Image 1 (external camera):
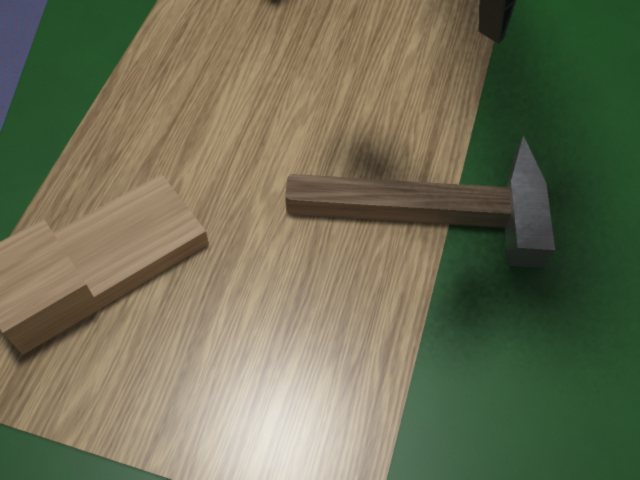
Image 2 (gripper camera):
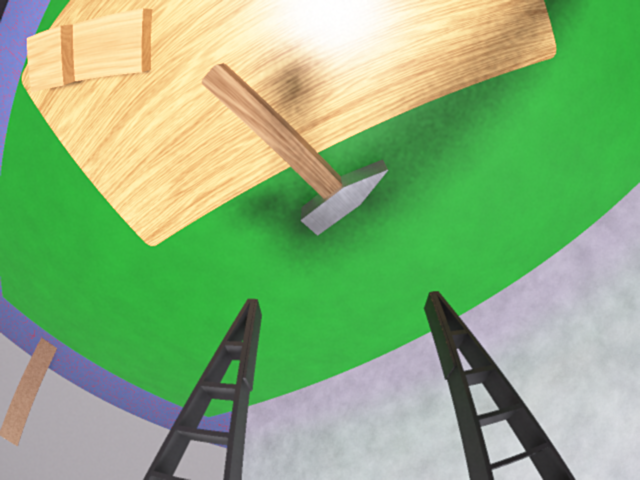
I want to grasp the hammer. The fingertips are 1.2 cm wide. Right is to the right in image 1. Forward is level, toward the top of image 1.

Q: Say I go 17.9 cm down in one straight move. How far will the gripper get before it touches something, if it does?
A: About 15.9 cm
